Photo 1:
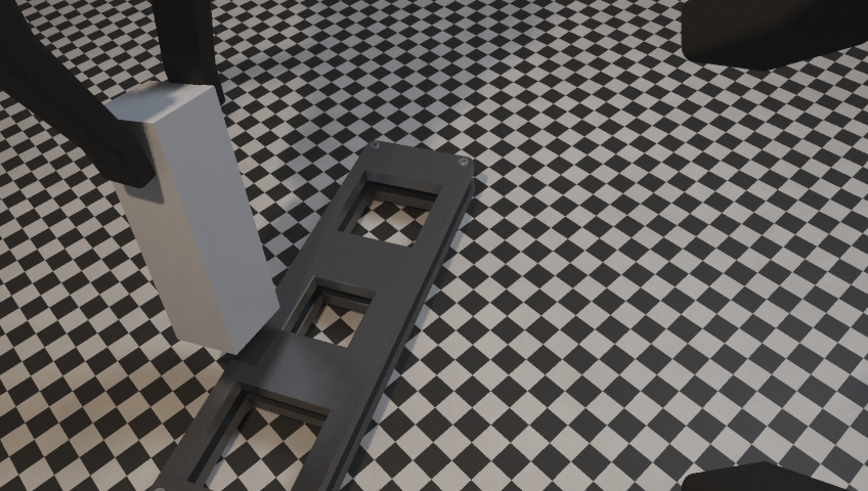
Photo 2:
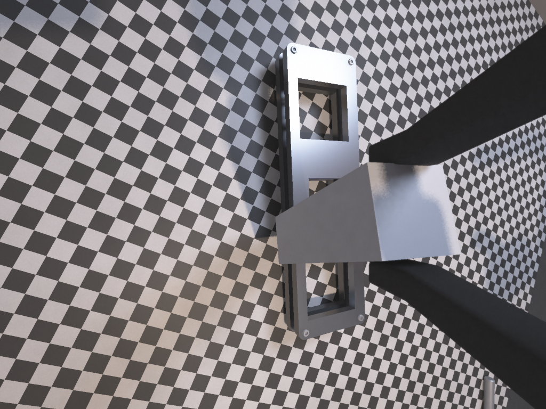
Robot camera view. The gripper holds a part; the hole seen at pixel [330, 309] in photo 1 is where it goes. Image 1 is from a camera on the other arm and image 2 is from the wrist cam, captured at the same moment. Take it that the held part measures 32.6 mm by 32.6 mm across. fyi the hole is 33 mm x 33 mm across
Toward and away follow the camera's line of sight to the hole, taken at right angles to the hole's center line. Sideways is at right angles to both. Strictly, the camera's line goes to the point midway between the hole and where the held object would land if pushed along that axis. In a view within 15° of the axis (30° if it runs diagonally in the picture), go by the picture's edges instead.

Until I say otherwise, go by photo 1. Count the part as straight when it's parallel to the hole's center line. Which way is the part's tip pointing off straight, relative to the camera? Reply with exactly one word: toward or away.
toward
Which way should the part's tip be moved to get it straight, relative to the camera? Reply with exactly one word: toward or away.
away
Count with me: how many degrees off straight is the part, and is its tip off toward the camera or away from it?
13 degrees, toward the camera.
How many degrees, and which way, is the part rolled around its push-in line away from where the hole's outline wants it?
3° clockwise.
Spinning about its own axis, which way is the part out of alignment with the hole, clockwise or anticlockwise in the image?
It's out clockwise.
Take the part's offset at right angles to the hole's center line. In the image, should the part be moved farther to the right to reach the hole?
Yes
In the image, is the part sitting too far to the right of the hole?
No
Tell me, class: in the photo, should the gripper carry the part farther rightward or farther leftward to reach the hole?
It should carry it farther rightward.
